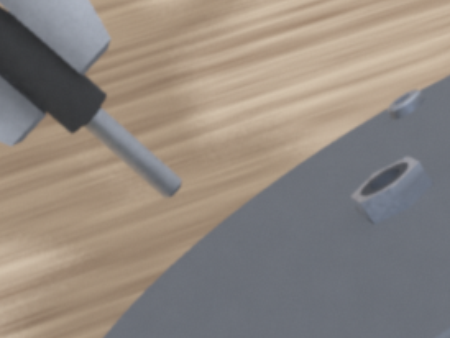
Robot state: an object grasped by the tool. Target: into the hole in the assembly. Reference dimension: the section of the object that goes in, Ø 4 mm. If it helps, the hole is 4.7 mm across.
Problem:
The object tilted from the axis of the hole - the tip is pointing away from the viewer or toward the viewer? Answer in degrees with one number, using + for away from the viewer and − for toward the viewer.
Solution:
3
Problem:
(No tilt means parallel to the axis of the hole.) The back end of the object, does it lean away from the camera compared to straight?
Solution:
No
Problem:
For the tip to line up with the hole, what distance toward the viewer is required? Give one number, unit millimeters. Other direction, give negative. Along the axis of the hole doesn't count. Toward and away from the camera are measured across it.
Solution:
35
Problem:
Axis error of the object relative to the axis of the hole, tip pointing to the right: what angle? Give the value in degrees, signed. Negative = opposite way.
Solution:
13
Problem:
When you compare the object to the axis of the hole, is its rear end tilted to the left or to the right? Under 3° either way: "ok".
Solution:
left
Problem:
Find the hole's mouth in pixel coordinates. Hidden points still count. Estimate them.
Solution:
x=384, y=179
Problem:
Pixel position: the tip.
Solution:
x=175, y=190
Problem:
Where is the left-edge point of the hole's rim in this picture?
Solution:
x=369, y=189
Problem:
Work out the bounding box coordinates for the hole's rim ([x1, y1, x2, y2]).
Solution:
[369, 169, 399, 189]
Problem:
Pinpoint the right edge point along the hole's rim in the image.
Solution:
x=398, y=169
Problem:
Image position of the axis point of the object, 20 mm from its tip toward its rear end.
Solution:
x=79, y=105
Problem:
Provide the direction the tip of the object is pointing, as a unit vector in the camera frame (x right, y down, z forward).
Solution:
[0.70, 0.64, 0.31]
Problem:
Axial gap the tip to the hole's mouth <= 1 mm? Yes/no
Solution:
no
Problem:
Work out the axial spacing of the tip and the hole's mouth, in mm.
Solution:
8
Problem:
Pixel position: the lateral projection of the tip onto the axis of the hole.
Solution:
x=353, y=132
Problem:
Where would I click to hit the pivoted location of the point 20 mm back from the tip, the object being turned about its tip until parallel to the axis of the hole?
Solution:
x=101, y=84
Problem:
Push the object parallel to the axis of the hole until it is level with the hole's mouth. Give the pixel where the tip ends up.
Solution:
x=203, y=230
